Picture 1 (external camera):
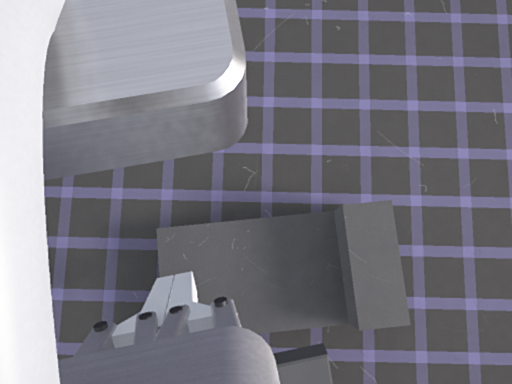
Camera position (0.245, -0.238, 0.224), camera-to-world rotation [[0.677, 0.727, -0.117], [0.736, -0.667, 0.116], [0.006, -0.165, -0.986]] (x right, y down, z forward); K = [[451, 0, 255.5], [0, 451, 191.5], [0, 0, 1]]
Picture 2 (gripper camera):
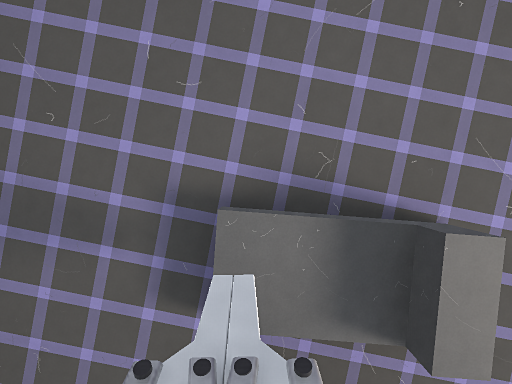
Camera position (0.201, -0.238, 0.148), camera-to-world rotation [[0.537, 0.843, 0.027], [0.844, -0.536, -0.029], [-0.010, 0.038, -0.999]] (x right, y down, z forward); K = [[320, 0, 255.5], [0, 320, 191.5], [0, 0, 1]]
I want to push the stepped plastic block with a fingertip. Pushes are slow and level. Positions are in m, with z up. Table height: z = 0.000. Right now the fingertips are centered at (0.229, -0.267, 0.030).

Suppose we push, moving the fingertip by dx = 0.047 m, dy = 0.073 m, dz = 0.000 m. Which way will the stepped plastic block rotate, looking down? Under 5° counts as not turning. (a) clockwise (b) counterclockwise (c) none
c

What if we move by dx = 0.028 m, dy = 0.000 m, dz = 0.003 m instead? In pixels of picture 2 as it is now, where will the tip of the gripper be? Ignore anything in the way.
(274, 353)
